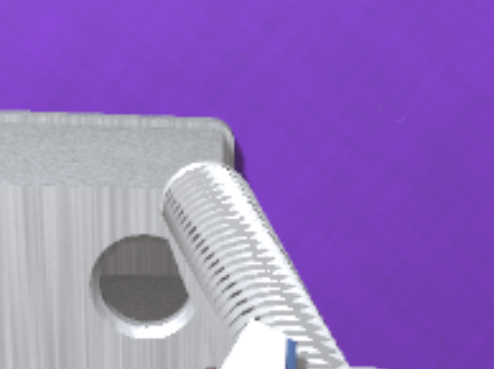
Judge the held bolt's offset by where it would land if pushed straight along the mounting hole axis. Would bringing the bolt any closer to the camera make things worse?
Yes
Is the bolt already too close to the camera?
Yes
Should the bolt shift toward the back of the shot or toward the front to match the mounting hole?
Toward the back
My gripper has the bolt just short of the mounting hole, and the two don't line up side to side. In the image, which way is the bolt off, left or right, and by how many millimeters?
Right, 11 mm
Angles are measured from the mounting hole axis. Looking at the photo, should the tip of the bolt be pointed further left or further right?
It should be pointed further right.
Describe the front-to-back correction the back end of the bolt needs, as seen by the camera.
Leaning toward the camera
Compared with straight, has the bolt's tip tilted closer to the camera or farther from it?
Closer to the camera.
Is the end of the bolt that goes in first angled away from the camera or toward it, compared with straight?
toward
